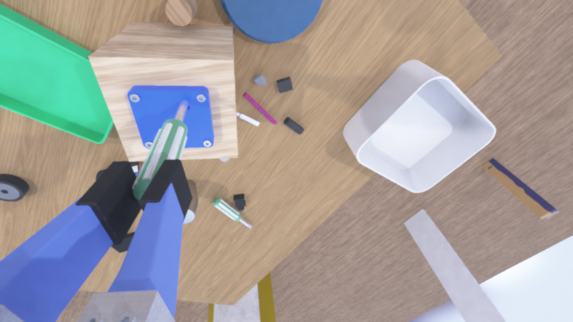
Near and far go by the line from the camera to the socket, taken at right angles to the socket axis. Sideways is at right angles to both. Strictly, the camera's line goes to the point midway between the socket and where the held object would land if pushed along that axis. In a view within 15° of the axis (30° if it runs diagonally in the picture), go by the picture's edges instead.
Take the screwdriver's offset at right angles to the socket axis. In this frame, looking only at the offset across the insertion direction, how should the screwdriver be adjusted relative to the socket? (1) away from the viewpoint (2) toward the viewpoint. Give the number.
1
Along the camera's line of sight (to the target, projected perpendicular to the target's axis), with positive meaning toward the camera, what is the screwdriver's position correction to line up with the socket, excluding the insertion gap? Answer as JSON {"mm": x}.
{"mm": -5.7}
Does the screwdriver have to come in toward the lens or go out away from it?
out
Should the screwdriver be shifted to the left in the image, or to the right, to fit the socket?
It should be shifted to the right.
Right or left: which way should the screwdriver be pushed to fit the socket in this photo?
It should be pushed to the right.
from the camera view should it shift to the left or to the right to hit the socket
to the right
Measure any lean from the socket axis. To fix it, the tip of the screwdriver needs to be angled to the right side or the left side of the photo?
It needs to be angled to the left side.
